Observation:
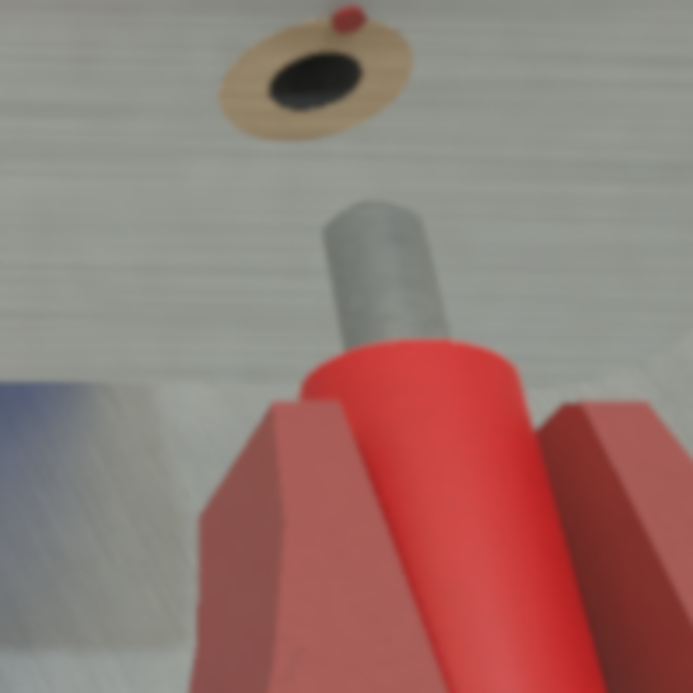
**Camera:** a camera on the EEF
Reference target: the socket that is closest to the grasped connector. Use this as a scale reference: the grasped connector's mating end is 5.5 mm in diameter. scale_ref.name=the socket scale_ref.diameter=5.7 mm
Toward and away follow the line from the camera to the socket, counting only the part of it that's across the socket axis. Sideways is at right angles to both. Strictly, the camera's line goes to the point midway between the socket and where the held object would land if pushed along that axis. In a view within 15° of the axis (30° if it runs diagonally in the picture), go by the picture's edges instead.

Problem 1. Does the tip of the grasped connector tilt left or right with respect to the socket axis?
Right
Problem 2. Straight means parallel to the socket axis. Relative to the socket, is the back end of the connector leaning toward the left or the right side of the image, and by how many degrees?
Toward the left side, 7 degrees
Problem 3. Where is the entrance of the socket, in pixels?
(314,81)
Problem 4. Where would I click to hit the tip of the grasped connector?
(369,219)
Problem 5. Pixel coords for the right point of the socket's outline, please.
(362,66)
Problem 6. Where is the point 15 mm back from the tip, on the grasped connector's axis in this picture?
(422,460)
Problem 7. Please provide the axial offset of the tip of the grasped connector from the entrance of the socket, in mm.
10.0
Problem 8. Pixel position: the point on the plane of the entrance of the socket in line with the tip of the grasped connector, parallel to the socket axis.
(319,90)
